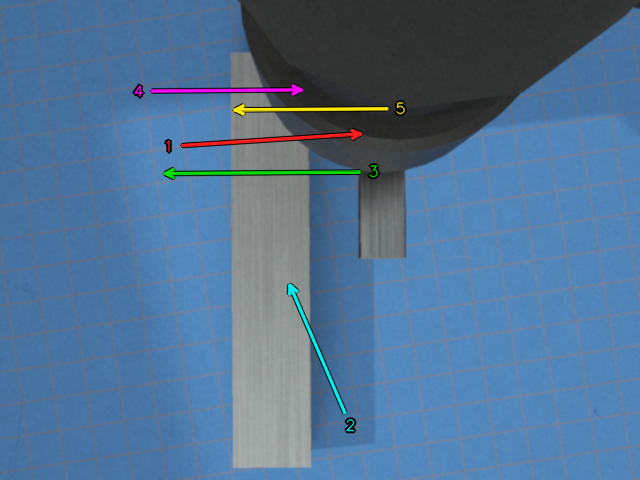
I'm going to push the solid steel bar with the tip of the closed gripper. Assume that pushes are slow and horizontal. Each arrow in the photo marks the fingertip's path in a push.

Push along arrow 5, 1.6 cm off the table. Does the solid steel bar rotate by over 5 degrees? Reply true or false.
true
